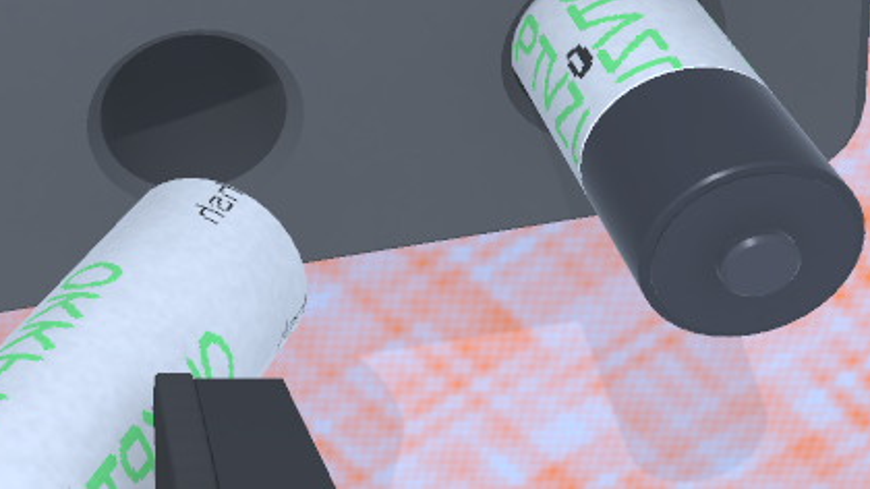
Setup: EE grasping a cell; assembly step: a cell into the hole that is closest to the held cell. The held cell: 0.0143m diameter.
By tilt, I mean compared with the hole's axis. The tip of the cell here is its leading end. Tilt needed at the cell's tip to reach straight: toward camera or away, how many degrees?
Toward, 14°
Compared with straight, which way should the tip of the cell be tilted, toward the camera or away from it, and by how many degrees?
Toward the camera, 14°
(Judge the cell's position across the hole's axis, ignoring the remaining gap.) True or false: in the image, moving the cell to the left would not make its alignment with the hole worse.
False
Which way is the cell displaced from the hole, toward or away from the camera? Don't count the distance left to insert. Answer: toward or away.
away
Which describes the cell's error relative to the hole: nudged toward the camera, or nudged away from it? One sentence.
It's nudged away from the camera.
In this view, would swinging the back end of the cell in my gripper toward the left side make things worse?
Yes
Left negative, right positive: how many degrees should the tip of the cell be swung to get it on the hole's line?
-30°
